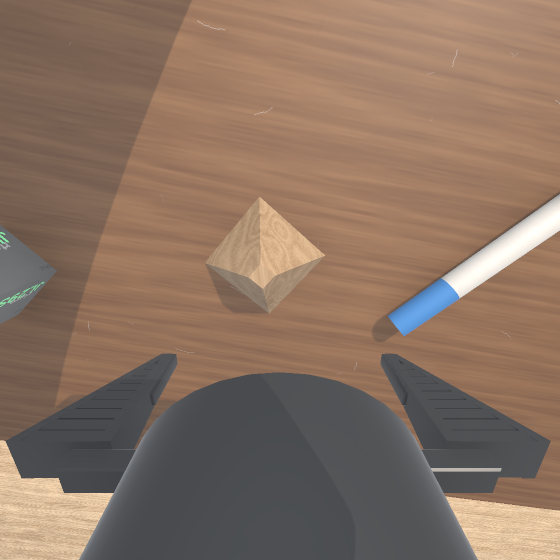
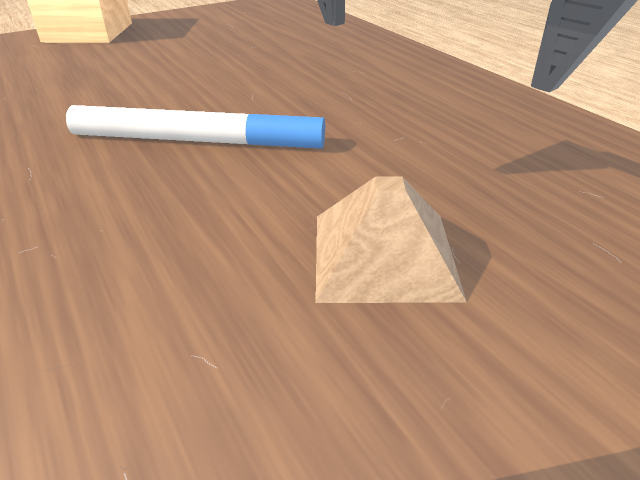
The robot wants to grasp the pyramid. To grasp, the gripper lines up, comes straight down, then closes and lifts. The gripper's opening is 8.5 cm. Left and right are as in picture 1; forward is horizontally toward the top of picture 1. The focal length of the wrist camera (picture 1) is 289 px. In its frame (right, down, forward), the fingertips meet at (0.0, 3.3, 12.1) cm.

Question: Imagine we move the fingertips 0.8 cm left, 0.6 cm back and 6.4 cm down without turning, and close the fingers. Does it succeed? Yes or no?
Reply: No
